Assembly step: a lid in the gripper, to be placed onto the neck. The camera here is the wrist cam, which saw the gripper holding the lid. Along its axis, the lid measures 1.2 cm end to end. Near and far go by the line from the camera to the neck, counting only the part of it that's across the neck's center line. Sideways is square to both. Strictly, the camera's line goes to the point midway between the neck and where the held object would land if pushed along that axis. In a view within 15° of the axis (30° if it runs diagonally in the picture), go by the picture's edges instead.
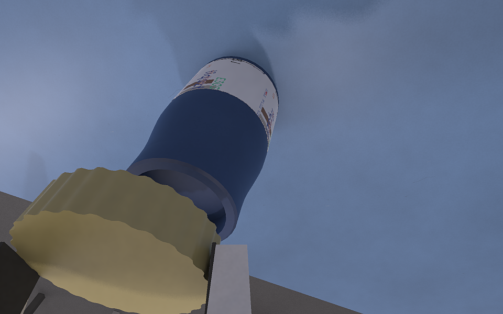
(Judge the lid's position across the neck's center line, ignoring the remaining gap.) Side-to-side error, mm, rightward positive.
-7.6 mm
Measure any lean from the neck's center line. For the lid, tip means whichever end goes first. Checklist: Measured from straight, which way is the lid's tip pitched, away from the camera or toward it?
The tip is pitched 1.9° toward the camera.
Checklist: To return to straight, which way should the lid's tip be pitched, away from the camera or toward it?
The tip should be pitched 1.9° away from the camera.
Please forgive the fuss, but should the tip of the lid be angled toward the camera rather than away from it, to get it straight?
No
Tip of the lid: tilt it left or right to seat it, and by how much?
Right by 4.8°
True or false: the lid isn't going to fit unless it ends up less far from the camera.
False
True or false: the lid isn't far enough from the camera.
True
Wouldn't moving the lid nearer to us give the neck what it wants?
No
